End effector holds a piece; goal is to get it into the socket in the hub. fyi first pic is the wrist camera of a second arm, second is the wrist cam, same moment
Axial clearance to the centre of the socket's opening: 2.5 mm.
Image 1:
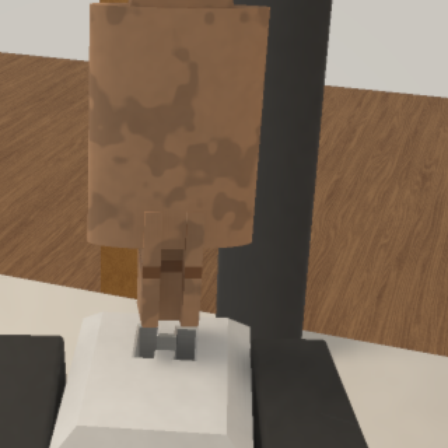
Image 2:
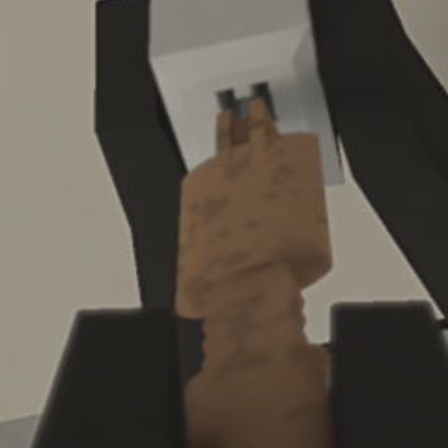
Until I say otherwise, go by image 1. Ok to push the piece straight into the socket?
No. Swing the piece's tail end 8° towards the camera, pivoting on its tip. Twist it 9° clockwise, as seen from its tail end. Then guide it straight in.
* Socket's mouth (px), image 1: (166, 341)
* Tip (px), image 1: (166, 316)
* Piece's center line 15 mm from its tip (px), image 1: (174, 133)
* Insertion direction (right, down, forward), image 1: [0.00, 0.86, 0.51]
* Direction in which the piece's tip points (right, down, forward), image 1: [-0.02, 0.92, 0.38]
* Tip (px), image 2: (248, 124)
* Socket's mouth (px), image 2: (247, 107)
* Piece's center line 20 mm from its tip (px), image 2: (252, 254)
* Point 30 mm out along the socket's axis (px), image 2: (262, 351)
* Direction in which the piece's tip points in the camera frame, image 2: [0.01, -0.62, 0.79]
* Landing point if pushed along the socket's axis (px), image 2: (247, 107)
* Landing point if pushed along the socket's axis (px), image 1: (166, 341)
